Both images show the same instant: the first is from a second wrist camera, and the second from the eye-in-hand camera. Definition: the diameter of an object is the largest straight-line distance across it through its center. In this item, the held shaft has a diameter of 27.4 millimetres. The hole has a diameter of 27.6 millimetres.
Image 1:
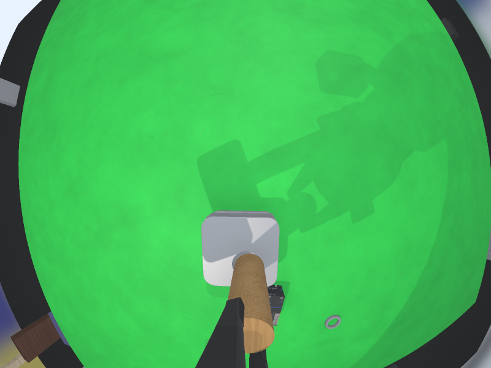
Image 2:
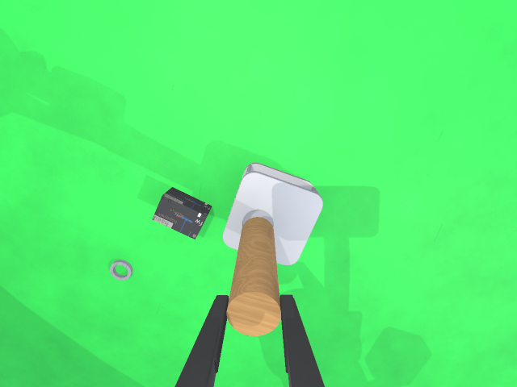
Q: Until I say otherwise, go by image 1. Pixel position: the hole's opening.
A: [246, 264]
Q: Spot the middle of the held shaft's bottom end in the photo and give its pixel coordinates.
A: [249, 267]
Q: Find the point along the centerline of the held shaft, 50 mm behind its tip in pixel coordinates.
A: [248, 294]
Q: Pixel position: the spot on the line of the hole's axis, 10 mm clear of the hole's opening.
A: [246, 268]
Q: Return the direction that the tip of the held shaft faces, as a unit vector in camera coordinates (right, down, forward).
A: [0.03, 0.00, 1.00]
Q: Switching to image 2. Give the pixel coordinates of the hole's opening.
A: [257, 224]
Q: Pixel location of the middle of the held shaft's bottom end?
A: [257, 231]
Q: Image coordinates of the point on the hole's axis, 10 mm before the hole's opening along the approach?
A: [257, 228]
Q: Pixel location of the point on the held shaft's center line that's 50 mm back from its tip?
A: [256, 264]
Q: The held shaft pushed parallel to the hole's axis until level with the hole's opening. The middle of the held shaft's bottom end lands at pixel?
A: [257, 227]
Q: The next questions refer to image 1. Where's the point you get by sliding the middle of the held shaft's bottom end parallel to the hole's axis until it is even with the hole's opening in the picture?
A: [249, 263]
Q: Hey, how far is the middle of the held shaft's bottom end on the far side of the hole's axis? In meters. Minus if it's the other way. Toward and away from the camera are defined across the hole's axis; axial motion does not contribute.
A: -0.001
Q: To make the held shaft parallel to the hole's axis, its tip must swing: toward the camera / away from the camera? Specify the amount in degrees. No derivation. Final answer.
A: 0°
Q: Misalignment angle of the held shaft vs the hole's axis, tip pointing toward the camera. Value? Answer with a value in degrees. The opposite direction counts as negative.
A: 0
